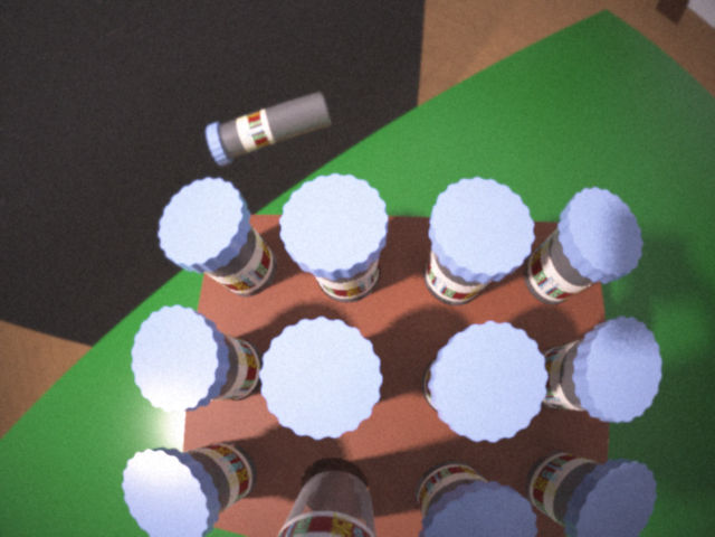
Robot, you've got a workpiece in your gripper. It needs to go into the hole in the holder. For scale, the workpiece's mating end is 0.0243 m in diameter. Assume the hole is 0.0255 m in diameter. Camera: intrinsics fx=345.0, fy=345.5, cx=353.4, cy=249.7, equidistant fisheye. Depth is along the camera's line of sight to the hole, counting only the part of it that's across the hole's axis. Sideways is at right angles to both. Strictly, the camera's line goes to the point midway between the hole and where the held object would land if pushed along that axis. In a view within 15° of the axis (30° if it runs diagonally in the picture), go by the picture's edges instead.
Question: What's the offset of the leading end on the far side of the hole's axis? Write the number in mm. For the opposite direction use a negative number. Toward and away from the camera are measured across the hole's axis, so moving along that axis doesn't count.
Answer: 1

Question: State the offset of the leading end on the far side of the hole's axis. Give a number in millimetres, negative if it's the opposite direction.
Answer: 1

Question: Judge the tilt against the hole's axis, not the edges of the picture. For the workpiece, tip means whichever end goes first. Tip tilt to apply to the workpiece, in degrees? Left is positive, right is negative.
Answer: -4°

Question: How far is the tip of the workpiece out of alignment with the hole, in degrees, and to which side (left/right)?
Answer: 4 degrees, left
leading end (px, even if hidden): (335, 501)
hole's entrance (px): (334, 489)
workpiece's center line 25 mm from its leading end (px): (330, 530)
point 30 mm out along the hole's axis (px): (319, 517)
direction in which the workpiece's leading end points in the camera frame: [0.00, 0.37, 0.93]
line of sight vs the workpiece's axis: 20°
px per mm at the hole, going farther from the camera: 2.4
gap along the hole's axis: 10 mm
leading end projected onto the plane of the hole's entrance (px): (338, 493)
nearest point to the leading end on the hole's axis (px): (330, 496)
